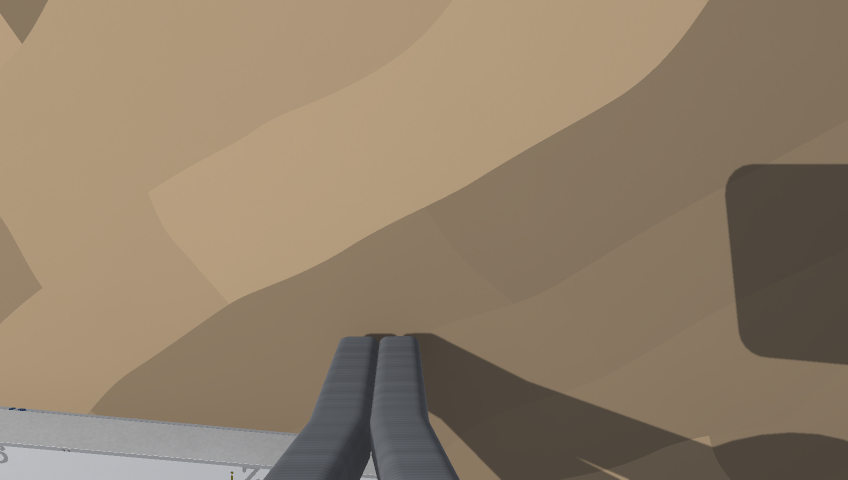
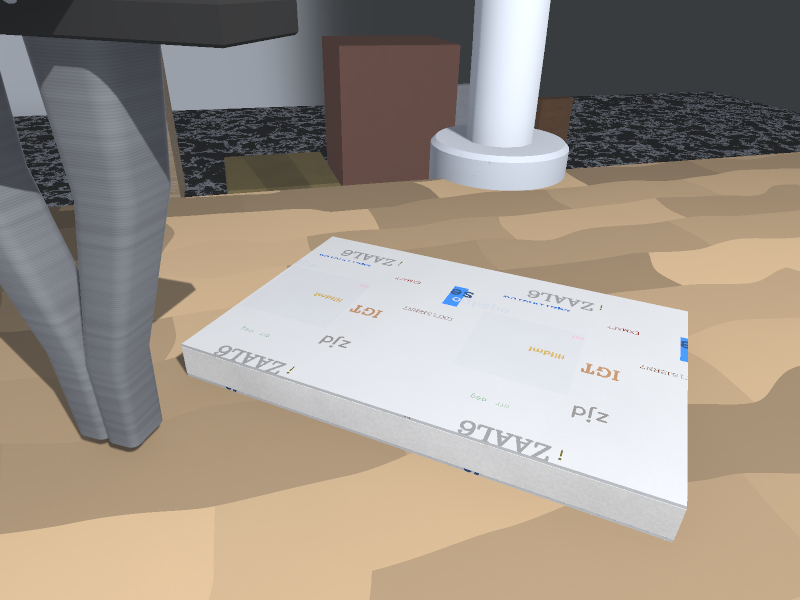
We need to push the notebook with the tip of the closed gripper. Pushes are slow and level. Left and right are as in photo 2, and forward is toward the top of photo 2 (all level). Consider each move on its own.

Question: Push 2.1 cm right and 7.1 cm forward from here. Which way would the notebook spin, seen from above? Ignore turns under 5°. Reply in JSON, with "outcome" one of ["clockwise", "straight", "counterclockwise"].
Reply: {"outcome": "clockwise"}

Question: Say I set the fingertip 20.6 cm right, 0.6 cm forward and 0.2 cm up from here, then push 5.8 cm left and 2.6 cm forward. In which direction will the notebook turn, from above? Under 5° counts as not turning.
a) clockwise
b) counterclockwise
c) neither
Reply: c

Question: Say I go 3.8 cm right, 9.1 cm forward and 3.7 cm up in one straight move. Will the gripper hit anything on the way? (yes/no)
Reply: no

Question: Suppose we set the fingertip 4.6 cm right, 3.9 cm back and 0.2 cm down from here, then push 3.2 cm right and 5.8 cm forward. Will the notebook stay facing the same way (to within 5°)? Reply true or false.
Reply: true

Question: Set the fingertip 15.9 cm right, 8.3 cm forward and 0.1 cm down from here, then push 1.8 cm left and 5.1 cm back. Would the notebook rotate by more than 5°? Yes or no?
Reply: Yes

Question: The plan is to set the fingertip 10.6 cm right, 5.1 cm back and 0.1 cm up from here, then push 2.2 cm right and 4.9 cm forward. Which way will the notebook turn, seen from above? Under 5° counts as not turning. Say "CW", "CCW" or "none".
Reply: CCW

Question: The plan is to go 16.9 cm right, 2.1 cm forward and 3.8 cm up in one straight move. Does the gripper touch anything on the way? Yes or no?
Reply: No

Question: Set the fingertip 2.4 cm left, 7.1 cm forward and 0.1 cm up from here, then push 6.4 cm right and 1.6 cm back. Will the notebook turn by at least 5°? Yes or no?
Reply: No

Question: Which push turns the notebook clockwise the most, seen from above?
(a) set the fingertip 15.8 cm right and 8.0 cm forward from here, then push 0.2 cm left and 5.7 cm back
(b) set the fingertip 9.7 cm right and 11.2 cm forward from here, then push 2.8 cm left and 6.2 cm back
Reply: (a)
